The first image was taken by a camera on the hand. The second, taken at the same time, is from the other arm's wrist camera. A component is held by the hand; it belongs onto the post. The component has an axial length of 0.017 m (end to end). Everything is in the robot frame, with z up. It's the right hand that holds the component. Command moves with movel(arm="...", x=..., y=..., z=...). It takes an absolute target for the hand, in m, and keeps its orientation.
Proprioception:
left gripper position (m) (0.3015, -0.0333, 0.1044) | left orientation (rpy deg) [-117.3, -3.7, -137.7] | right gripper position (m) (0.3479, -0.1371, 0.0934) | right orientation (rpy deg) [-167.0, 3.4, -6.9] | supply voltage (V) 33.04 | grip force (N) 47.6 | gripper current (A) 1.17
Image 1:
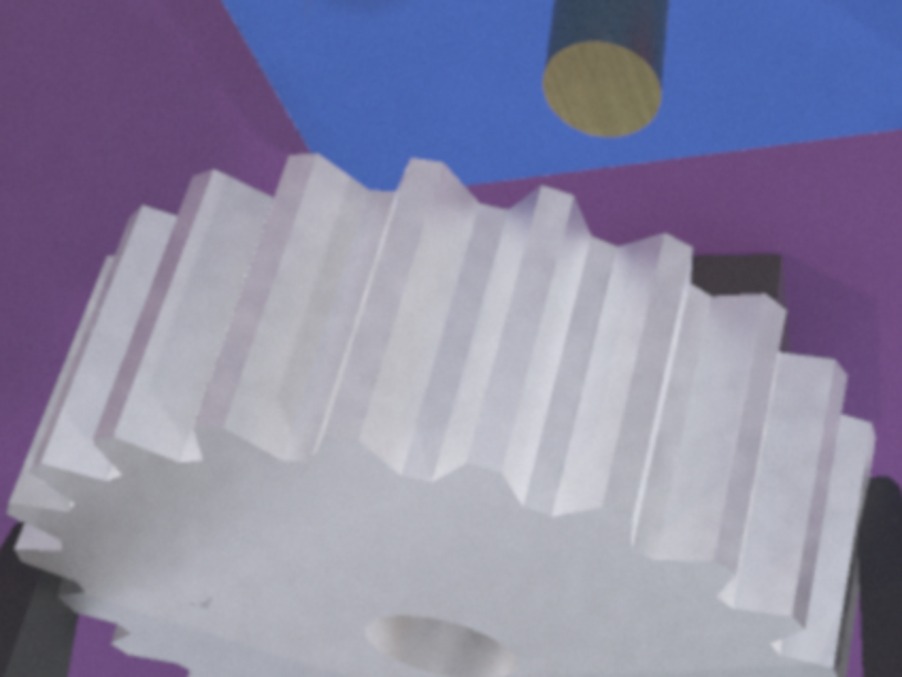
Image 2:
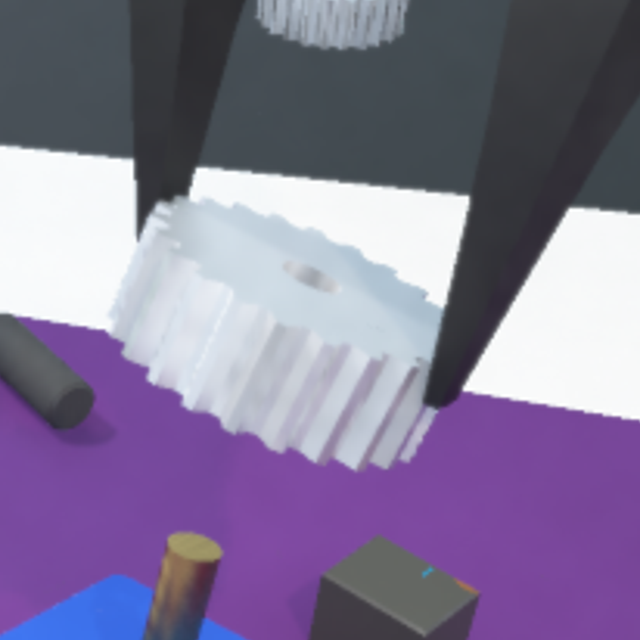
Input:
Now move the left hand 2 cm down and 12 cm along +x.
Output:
movel(arm="left", x=0.4215, y=-0.0333, z=0.0844)
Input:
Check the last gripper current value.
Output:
1.17 A
